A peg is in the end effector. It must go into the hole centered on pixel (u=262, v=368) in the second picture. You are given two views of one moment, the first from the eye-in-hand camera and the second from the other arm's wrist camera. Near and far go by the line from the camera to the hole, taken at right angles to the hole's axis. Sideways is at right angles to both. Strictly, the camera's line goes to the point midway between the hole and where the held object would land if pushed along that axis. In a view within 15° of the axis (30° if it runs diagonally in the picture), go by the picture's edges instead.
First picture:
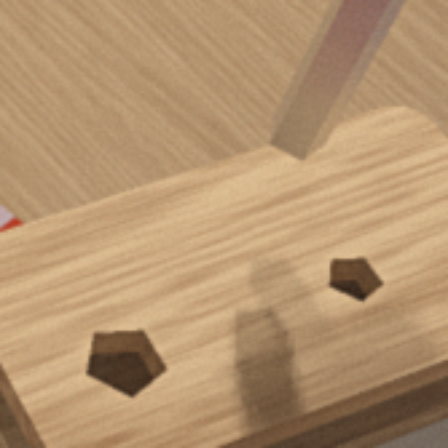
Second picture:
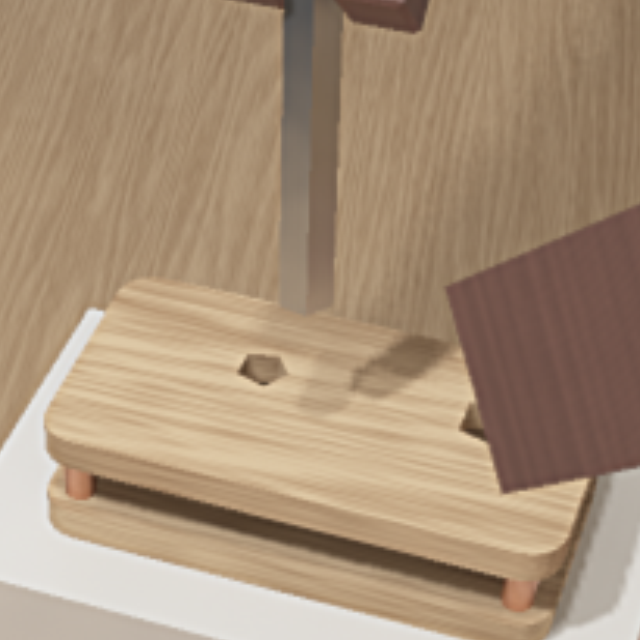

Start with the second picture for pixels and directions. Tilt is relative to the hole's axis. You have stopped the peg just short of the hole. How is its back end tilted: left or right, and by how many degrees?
Left, 2.2°
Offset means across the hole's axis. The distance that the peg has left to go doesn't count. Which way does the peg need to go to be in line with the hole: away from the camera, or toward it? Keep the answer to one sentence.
It needs to go away from the camera.
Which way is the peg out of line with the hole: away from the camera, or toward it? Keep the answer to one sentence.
It is out of line toward the camera.
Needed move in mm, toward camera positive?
-12.6 mm
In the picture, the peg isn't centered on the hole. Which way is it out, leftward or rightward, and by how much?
Rightward, 5.8 mm
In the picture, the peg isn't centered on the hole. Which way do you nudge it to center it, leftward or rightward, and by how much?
Leftward, 5.8 mm
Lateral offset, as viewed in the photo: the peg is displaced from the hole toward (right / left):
Right
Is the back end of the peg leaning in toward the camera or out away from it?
away
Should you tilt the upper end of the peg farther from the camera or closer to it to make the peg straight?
closer
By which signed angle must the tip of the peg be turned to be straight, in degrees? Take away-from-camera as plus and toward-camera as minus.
+6.2°
